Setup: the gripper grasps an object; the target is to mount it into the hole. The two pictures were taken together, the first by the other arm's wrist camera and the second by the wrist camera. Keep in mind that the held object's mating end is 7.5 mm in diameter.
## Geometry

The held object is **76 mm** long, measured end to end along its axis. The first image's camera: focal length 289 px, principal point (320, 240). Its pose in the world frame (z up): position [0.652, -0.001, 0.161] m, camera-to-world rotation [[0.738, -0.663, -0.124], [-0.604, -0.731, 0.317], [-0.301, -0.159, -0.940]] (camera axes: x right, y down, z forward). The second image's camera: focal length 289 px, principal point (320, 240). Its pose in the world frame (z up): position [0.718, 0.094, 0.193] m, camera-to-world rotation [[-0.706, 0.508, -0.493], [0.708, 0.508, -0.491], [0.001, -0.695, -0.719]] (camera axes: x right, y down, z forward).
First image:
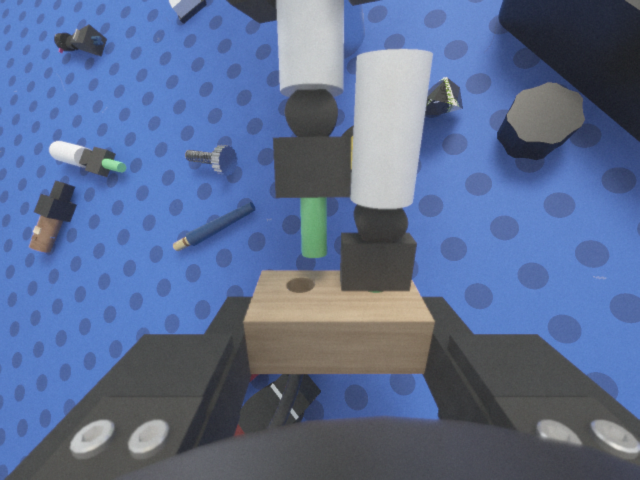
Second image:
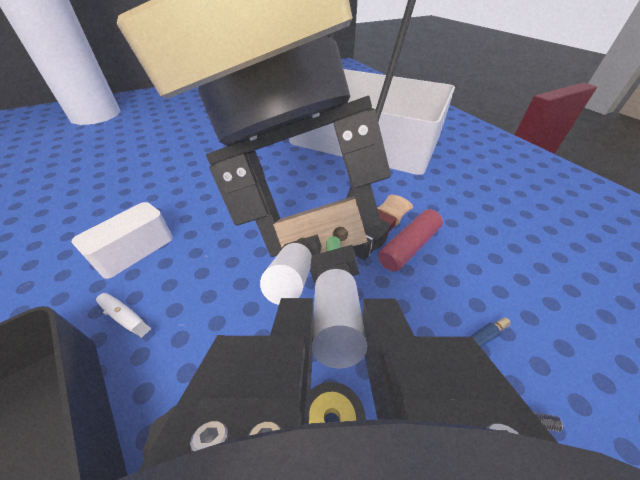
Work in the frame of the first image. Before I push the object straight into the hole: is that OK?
Not yet. Tilt the object's back end 10° nearer to the camera, pivoting on its tip. Shift the object 4.4 mm to the left and 0.9 mm nearer to the camera. Then slide it straight in.
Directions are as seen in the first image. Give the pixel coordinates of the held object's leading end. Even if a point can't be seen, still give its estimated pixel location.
(314, 254)
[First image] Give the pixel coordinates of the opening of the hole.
(300, 284)
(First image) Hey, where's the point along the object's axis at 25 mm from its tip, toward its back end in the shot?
(313, 167)
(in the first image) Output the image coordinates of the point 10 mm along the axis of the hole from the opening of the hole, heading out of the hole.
(299, 255)
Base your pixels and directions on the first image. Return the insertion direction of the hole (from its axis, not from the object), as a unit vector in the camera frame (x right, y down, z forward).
[0.00, 0.91, 0.41]
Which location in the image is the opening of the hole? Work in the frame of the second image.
(340, 234)
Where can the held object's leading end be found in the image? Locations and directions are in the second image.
(333, 242)
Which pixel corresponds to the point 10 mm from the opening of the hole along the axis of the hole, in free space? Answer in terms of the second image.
(340, 238)
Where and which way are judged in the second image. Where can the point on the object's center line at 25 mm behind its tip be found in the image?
(334, 264)
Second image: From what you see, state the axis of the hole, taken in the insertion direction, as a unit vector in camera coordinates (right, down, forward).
[0.08, -0.24, 0.97]
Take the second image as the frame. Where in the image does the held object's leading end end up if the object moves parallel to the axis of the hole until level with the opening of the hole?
(333, 238)
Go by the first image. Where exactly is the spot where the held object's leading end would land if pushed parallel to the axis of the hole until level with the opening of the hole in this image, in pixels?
(314, 282)
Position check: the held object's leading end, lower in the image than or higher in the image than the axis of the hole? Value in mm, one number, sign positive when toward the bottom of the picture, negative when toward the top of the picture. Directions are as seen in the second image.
+2.4
